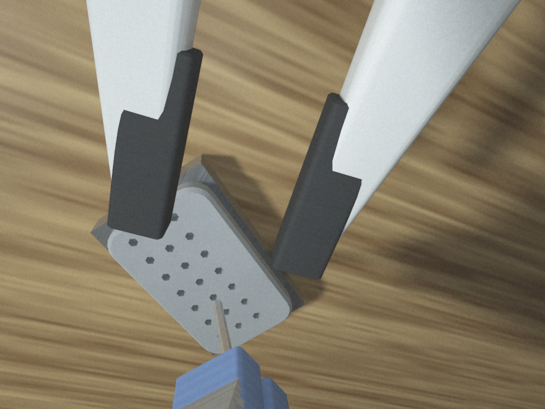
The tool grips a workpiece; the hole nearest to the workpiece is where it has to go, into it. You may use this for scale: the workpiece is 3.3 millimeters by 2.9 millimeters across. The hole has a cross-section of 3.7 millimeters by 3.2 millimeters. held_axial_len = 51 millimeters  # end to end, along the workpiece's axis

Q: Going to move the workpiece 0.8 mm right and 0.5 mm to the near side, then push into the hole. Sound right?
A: Not yet. Tilt the workpiece's back end 6° left and 3° to the far side, pivoting on its tip. Then make that move, and guide it straight in.
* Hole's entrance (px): (219, 270)
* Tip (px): (217, 302)
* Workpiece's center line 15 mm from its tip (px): (222, 331)
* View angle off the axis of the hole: 35°
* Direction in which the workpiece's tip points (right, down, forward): [-0.26, -0.37, 0.89]
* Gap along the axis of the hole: 18.9 mm
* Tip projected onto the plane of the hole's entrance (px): (217, 271)
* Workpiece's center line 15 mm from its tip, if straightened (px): (217, 334)
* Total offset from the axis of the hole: 0.9 mm
